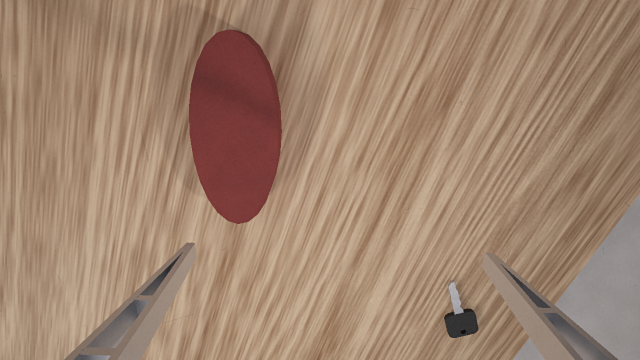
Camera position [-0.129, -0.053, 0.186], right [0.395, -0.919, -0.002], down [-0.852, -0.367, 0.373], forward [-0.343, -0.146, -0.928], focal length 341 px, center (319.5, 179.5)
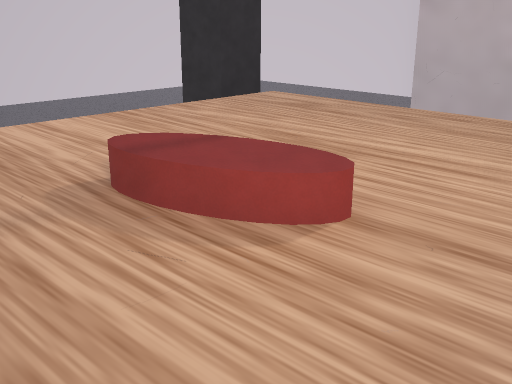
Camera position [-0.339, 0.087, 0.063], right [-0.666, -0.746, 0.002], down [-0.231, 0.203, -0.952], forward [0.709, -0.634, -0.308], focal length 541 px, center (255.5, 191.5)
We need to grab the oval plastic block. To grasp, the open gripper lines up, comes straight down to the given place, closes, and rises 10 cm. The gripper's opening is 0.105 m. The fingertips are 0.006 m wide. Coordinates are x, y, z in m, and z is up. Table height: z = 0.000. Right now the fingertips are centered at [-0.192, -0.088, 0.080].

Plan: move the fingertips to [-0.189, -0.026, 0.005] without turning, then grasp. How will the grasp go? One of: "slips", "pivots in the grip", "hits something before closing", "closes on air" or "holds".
holds
